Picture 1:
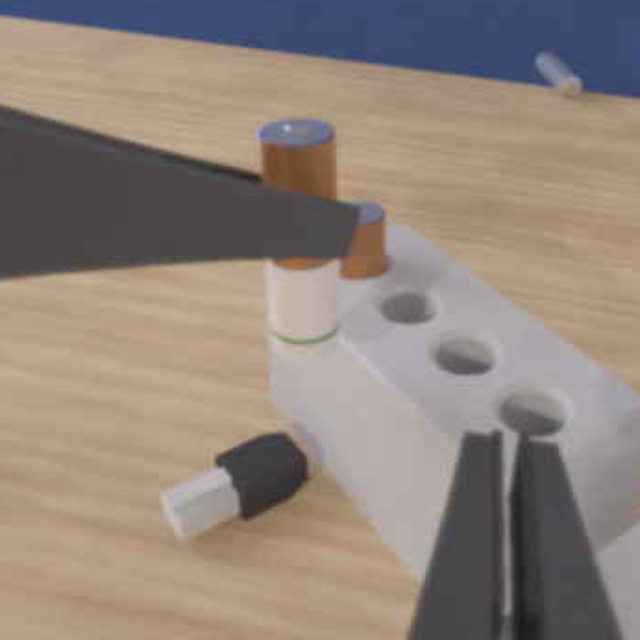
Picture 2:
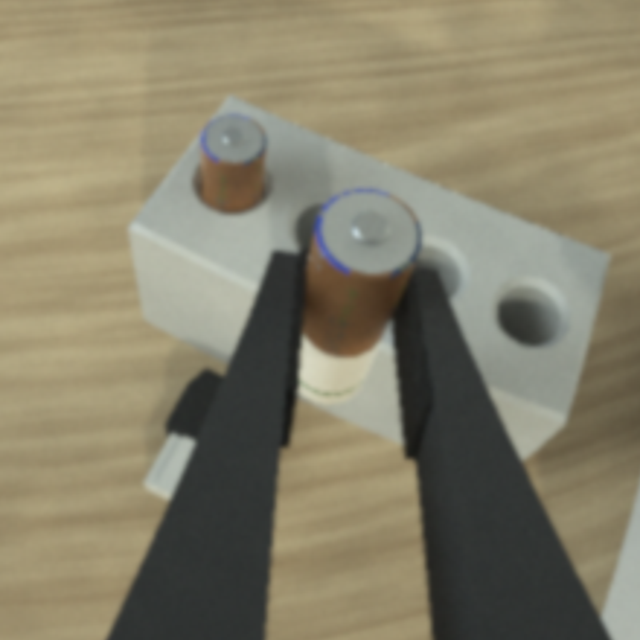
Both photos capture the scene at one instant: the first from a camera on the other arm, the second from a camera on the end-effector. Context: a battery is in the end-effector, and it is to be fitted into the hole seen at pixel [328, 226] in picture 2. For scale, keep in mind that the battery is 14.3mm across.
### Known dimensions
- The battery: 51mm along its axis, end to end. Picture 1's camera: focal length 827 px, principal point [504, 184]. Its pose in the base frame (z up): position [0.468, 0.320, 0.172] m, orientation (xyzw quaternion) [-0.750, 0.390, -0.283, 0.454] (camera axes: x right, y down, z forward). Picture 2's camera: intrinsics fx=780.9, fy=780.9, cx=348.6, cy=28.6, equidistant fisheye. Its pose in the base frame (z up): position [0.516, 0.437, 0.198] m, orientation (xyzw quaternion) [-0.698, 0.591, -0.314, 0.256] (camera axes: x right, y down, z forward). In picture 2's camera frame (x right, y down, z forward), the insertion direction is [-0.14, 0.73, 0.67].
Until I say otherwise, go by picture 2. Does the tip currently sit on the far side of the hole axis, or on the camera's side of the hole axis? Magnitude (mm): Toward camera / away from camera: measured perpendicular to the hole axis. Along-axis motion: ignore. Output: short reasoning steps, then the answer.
Picture 2: tip at [326, 369], hole at [328, 226]
Picture 1: tip at [307, 343], hole at [408, 303]
Let g be the gap along the axis, d the offset away from picture 2's camera, and s the offset to the right in picture 2
s ≈ 6.6 mm
In picture 2 it looks -26.5 mm out along the axis: 0.55 g + 0.84 d - 0.03 s = -26.5
In picture 1 it looks -8.7 mm out along the axis: 0.83 g + 0.41 d - 0.38 s = -8.7
Solving: g = 11.8 mm, d = -39.1 mm
Answer: camera's side, 39.1 mm
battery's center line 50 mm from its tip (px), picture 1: [297, 130]
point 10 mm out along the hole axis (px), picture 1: [409, 271]
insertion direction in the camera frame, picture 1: [-0.07, 0.90, 0.43]
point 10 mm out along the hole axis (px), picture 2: [334, 201]
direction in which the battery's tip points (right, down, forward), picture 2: [-0.14, 0.72, 0.68]
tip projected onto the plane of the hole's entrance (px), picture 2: [319, 390]
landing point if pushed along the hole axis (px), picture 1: [308, 386]
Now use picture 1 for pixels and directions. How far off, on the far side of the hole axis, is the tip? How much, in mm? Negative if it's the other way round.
-31.7
